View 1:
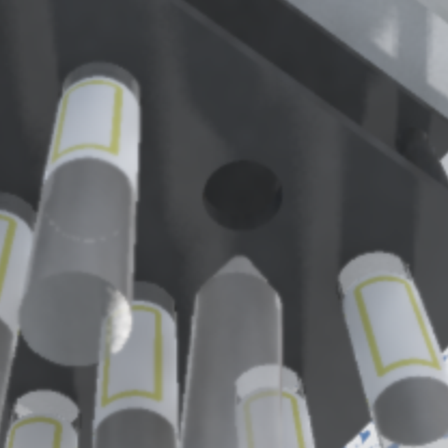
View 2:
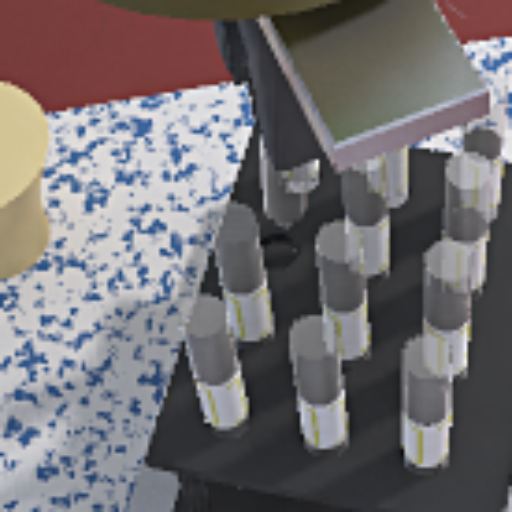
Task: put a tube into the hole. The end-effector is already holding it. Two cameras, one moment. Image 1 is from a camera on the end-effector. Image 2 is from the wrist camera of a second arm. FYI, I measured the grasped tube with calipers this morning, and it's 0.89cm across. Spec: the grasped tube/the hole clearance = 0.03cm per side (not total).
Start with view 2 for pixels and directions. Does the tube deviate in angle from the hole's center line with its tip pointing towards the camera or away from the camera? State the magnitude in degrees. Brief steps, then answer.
Tip at [285, 223]
10 mm back along its center line: [284, 200]
If it were straight, that would be at [281, 196]
The difference has a component of 3.5 px towards the camera
At about 3.95 px/mm, that's 3.5 / 3.95 = 0.9 mm
Its rear end leans asin(0.9 / 10) = 5° that way, so its tip points away from the camera
=> away, 5°
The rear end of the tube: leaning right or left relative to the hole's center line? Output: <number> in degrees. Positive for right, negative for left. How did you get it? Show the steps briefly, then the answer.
Tip at [285, 223]
10 mm back along its center line: [284, 200]
If it were straight, that would be at [281, 196]
The difference has a component of 2.2 px right
At about 4.81 px/mm, that's 2.2 / 4.81 = 0.5 mm
Its rear end leans asin(0.5 / 10) = 3° that way, so its tip points left
=> 3
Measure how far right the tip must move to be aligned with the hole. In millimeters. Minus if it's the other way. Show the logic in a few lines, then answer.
Tip at [285, 223], hole at [277, 251]
Gap along the axis ≈ 10.9 mm
Pushed straight in, it lands at [289, 251]
Its miss has a component of 11.9 px right
Scale that way ≈ 4.55 px/mm
Offset = 11.9 / 4.55 = 2.6 mm
=> -2.6
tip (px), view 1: [240, 264]
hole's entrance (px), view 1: [242, 196]
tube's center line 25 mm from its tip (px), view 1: [231, 422]
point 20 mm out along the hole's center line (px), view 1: [256, 293]
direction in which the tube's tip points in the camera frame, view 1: [0.11, -0.41, 0.91]
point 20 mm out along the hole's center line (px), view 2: [269, 200]
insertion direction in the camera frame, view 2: [0.00, 0.62, 0.79]
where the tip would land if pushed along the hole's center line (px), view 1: [233, 214]
